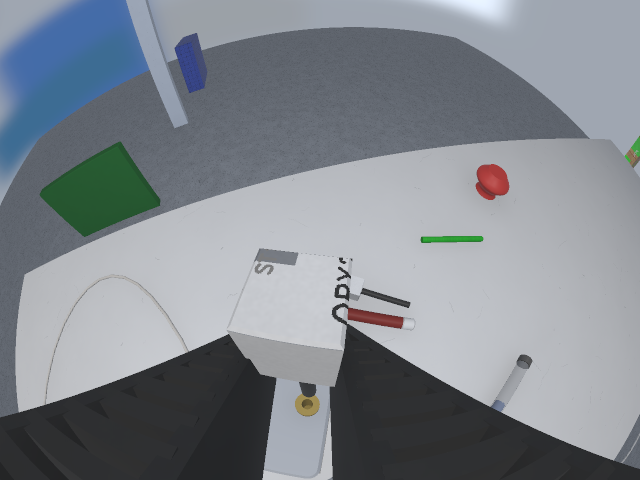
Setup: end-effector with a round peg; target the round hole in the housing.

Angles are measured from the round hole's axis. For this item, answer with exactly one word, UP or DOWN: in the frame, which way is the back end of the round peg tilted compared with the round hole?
UP
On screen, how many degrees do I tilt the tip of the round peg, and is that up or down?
1.7°, up
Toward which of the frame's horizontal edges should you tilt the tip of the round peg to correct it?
Toward the top edge
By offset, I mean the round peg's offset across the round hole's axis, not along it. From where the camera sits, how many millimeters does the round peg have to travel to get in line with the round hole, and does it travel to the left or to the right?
1.4 mm, to the left
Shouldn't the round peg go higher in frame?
Yes
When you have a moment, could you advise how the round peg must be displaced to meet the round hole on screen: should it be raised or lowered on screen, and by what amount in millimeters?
Raised, 0.9 mm
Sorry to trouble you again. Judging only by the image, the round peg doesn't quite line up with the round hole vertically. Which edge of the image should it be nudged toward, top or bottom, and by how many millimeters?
Top, 0.9 mm
